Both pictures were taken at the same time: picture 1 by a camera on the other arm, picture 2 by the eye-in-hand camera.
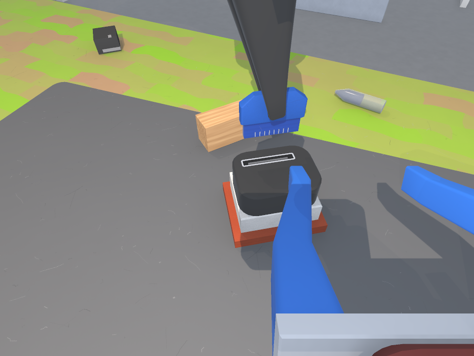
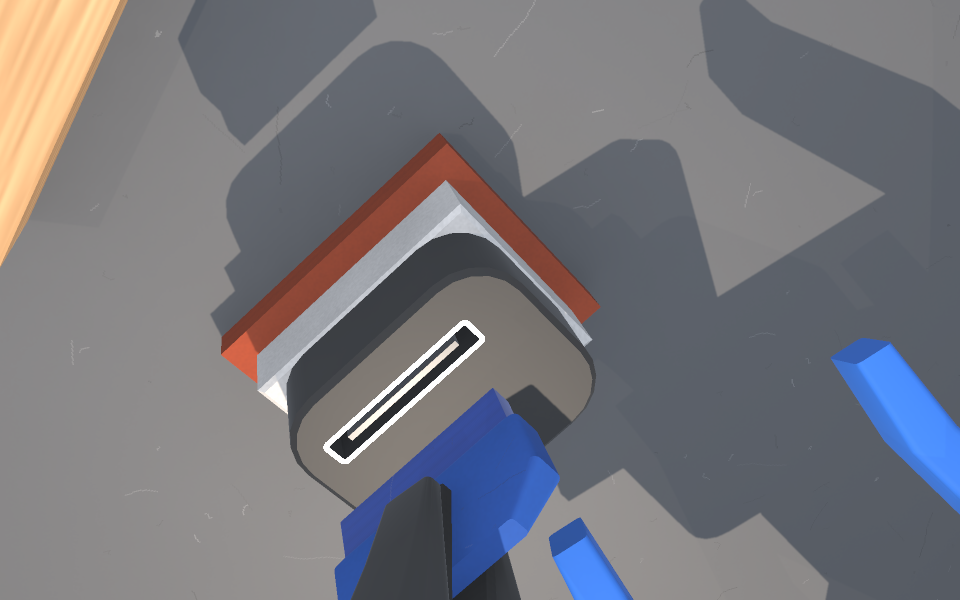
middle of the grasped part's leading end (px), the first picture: (270, 133)
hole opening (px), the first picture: (268, 159)
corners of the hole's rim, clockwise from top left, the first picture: (242, 161), (291, 153), (293, 158), (243, 165)
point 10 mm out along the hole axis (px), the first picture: (269, 148)
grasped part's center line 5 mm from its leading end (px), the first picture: (271, 126)
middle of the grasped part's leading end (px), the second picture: (423, 461)
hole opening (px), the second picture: (403, 393)
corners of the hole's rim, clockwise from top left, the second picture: (328, 446), (464, 324), (480, 339), (345, 459)
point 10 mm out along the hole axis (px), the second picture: (411, 421)
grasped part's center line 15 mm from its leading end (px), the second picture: (439, 516)
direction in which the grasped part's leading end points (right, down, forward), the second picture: [-0.21, -0.41, 0.89]
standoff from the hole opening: 23 mm
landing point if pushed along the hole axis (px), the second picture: (403, 392)
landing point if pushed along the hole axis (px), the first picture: (268, 159)
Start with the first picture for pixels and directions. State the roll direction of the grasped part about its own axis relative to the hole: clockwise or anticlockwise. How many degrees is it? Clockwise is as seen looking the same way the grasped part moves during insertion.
0.0°
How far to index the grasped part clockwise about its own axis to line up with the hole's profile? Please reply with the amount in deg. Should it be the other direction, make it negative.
0.0
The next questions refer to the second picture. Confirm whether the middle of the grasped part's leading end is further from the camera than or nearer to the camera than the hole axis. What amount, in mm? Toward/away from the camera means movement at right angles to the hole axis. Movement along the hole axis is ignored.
0 mm
